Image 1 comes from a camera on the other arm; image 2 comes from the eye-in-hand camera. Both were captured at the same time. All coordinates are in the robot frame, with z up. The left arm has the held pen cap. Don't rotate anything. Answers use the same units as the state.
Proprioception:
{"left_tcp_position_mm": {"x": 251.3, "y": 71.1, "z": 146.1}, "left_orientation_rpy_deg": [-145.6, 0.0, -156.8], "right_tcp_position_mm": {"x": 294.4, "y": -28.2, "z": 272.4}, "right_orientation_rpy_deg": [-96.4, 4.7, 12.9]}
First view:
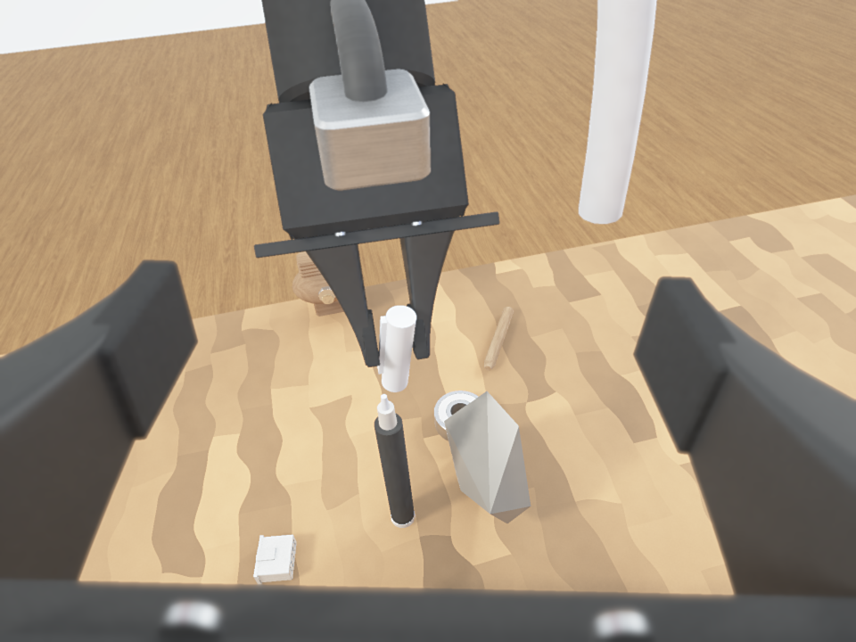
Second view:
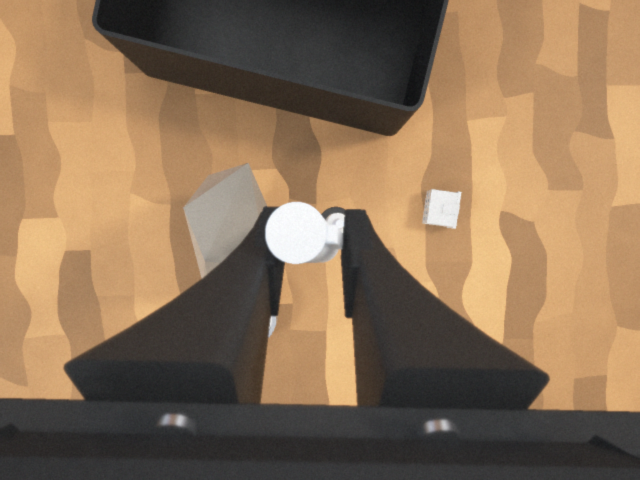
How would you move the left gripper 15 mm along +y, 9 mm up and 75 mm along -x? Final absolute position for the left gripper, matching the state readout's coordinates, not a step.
{"x": 176.3, "y": 86.1, "z": 155.1}
